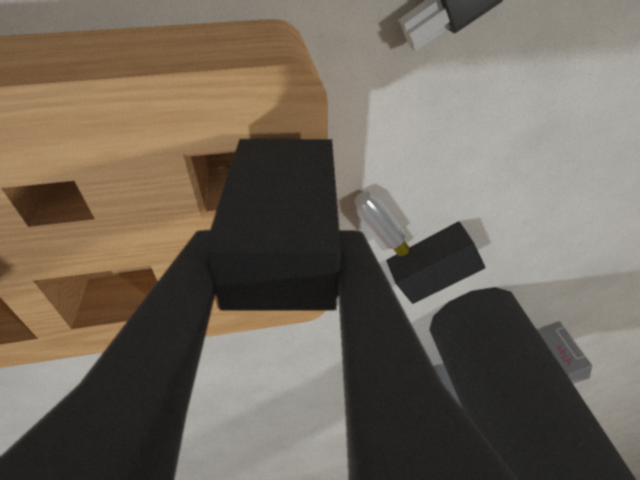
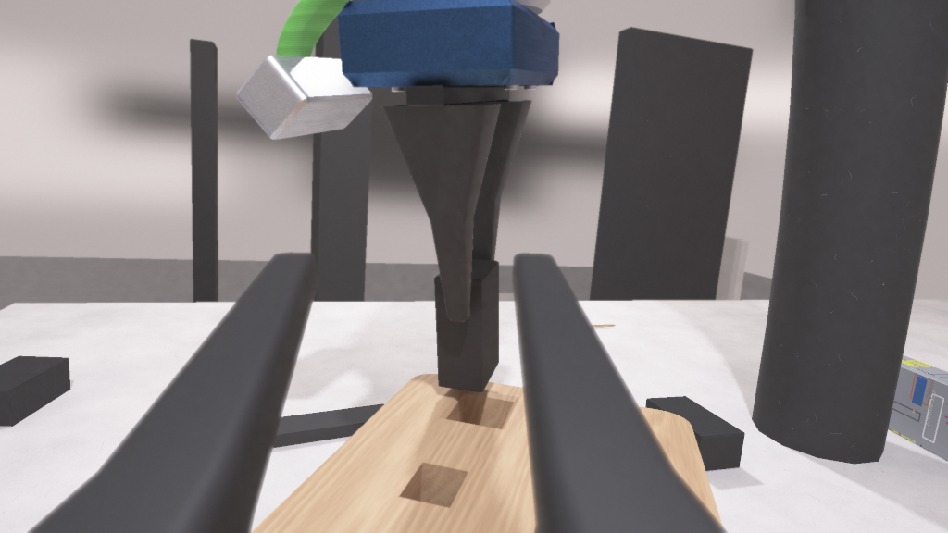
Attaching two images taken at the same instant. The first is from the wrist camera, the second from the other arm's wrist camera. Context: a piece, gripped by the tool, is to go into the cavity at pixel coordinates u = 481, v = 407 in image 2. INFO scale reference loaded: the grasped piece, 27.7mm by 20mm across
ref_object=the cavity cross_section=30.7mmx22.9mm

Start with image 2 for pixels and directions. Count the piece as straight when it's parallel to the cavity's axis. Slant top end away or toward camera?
away

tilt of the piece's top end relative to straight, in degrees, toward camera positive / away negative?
+8°

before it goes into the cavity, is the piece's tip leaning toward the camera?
no

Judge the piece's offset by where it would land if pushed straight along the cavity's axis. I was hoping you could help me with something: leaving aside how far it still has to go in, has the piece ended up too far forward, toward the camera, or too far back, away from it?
back

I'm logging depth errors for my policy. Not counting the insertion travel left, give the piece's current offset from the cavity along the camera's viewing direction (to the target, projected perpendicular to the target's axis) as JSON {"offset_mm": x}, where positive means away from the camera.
{"offset_mm": 16.6}

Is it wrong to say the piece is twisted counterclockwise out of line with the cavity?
Yes

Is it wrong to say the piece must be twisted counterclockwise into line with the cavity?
No

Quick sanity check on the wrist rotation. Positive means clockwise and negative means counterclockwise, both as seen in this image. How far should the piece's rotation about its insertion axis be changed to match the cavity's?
-2°

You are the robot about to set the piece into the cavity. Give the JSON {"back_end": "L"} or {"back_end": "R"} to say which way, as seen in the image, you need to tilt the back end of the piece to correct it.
{"back_end": "R"}

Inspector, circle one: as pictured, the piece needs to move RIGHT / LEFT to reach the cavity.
Right

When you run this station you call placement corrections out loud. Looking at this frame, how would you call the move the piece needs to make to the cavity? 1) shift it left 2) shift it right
2
